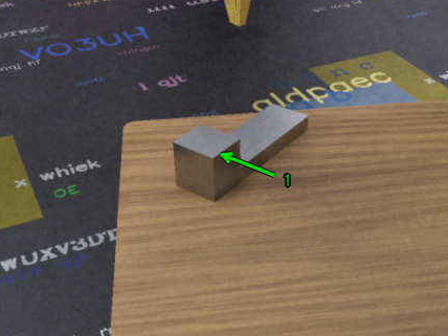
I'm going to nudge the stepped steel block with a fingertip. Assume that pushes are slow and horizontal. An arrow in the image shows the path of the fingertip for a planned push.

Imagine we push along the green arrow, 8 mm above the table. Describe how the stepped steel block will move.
It slides, and turns clockwise by about 20° (seen from above).
